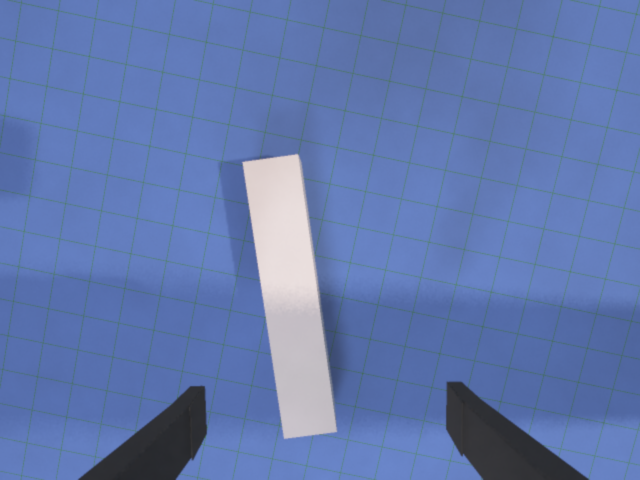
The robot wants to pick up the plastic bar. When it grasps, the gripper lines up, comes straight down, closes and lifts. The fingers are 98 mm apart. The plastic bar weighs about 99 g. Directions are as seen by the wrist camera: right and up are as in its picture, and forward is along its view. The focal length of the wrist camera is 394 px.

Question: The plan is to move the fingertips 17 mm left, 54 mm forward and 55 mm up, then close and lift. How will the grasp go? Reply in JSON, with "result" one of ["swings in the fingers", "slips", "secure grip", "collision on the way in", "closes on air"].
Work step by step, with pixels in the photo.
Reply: Open fingertips: (204, 266) and (383, 263)
Their height above the table: 7 mm
Way in: clear.
The fingers overlap it by 22 mm from their tips.
Width at the pads: 28 mm
Once gripped, the pads press on it head-on.
Weight: about 99 g
Center of mass: (293, 293), 15 mm horizontally from the middle of where it's gripped
The pads can hold that.
Answer: {"result": "secure grip"}
